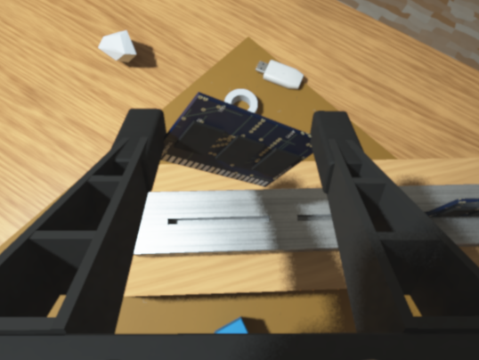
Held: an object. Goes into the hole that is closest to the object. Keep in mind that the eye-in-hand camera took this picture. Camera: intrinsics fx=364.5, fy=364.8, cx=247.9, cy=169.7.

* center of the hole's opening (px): (218, 220)
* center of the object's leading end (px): (213, 172)
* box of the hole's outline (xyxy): [167, 215, 269, 224]
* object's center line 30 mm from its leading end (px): (264, 124)
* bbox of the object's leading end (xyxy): [151, 153, 264, 187]
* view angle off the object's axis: 41 degrees

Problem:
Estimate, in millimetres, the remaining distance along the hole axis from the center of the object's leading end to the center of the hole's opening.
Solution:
Hard to tell from nearly end-on: probably 29 to 46 mm. A side view would help.
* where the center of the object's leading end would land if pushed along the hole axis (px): (218, 201)
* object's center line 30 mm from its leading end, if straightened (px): (206, 136)

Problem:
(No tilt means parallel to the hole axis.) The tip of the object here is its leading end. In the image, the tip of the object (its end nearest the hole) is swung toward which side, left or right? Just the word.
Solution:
left

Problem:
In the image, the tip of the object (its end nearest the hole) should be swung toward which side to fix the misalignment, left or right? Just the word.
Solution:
right

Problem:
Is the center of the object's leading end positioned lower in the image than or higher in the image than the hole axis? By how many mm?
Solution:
higher, 8.6 mm

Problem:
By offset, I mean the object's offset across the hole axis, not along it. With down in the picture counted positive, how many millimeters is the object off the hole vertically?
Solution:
-8.6 mm

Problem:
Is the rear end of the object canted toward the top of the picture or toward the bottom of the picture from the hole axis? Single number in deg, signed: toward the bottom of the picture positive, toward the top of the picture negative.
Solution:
-12

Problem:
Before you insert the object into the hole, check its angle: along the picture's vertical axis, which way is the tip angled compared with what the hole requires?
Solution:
Down

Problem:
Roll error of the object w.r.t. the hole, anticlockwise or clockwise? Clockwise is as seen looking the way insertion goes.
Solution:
clockwise

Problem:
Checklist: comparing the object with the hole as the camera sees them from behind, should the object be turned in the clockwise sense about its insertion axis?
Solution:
No
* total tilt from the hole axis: 35 degrees
